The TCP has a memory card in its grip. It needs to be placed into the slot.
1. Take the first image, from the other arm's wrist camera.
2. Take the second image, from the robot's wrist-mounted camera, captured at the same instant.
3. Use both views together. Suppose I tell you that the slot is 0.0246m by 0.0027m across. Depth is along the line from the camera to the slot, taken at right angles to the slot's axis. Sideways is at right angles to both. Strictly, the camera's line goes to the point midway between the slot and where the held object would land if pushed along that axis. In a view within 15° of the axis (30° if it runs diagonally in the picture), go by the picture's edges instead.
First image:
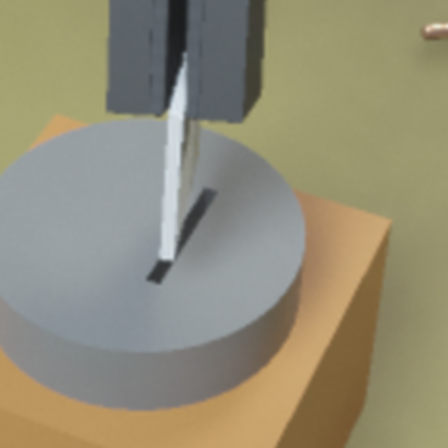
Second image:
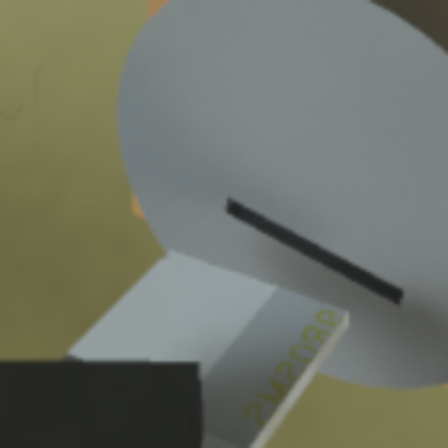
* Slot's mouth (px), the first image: (183, 234)
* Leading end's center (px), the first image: (179, 208)
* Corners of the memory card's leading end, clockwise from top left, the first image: (185, 159), (198, 161), (173, 261), (160, 259)
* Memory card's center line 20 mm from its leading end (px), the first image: (185, 120)
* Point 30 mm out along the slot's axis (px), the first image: (186, 102)
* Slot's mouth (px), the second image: (311, 250)
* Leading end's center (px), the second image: (257, 284)
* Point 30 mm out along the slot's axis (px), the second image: (164, 424)
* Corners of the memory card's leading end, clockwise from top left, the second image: (170, 248), (349, 310), (350, 323), (173, 262)
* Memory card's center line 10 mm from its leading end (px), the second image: (208, 342)
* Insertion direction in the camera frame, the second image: [0.47, -0.51, 0.72]
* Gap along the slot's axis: 8.5 mm
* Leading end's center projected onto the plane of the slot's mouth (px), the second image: (293, 242)
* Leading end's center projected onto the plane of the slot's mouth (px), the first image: (178, 244)

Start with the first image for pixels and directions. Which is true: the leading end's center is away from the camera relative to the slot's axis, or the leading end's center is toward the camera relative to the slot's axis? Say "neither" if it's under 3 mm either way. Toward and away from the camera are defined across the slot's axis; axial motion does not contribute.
neither

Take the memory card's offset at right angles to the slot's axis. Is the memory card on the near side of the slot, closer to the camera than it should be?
Yes

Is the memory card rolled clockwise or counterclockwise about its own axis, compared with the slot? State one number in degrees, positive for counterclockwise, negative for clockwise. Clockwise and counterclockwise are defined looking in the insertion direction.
14

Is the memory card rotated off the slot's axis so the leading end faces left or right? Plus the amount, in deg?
Left, 2 degrees

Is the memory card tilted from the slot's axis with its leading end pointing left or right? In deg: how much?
Left, 2 degrees
